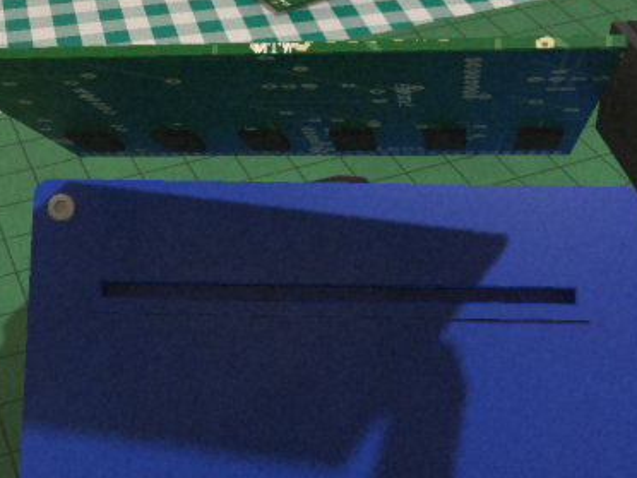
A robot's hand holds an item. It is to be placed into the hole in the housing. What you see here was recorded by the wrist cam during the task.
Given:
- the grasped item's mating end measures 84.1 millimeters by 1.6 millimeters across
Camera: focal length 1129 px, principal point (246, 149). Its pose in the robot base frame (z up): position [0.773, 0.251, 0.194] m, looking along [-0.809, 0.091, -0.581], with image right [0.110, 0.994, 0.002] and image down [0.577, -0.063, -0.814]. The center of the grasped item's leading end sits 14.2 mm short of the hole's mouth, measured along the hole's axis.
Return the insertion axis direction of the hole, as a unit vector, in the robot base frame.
[-0.69, 0.09, -0.72]
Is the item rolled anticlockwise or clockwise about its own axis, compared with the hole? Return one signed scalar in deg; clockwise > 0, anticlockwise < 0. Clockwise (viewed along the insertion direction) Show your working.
Across its leading end, its midline runs from (90, 152) to (556, 150)
Matched to the hole, that would run from (90, 155) to (556, 147)
So it's rolled about 1° clockwise
So: 1
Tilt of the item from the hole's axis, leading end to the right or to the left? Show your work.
Leading end at (315, 151)
50 mm back along its center line: (269, 77)
If it were straight, that would be at (333, 82)
The difference has a component of 63.1 px to the left
At about 7.81 px/mm, that's 63.1 / 7.81 = 8.1 mm
Its back end leans asin(8.1 / 50) = 9° that way, so its leading end points to the right
So: Right
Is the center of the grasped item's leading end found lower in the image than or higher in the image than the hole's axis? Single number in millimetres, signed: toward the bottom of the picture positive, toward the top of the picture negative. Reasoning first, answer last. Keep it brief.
Leading end at (315, 151), hole at (338, 292)
Gap along the axis ≈ 14.2 mm
Pushed straight in, it lands at (311, 165)
Its miss has a component of 127.7 px toward the top of the picture
Scale that way ≈ 5.48 px/mm
Offset = 127.7 / 5.48 = 23.3 mm
So: -23.3
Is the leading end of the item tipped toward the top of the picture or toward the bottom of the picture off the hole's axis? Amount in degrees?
Down, 1°
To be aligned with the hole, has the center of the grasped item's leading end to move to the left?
No
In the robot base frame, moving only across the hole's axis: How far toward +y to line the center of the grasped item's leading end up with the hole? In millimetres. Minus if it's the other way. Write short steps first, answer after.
Move to the right ≈ 4.6 mm, along [0.12, 0.99, 0.01]
Move toward the bottom of the picture ≈ 23.3 mm, along [0.71, -0.08, -0.70]
y: 4.6 × 0.99 + 23.3 × -0.08 = 2.7 mm
So: 2.7
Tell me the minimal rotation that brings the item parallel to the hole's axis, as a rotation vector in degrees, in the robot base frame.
[-7, 2, 6]
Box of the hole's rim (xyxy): [108, 282, 570, 303]
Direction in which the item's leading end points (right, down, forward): [0.17, 0.19, 0.97]
